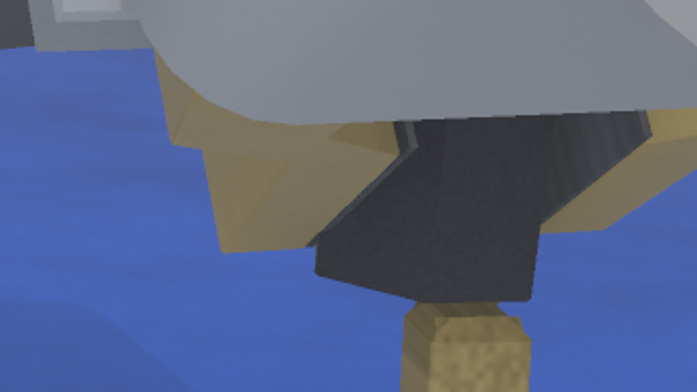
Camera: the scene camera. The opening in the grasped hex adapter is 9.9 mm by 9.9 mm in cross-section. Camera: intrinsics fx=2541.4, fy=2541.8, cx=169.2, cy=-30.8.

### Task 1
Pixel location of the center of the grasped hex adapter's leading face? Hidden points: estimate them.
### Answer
(419, 274)
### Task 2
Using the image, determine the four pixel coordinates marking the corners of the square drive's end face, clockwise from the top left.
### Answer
(414, 297), (496, 296), (523, 319), (438, 320)
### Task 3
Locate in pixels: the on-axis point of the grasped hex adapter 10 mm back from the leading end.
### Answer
(433, 165)
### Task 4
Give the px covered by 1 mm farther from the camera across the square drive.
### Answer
2.9
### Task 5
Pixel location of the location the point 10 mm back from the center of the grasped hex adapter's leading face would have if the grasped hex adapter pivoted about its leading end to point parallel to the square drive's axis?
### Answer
(425, 165)
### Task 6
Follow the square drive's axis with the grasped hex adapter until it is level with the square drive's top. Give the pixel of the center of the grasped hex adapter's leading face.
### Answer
(418, 307)
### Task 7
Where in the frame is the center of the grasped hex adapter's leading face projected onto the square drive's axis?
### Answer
(469, 275)
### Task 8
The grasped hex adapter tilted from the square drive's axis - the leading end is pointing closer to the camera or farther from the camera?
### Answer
closer
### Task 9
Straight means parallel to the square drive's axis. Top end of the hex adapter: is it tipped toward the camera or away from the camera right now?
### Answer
away
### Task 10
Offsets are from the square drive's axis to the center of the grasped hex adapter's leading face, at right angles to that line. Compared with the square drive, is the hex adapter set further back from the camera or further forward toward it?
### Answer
Further forward
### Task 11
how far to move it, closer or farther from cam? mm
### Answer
farther, 1 mm
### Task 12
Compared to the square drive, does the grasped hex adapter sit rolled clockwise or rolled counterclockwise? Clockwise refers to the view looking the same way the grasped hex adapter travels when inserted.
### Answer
clockwise
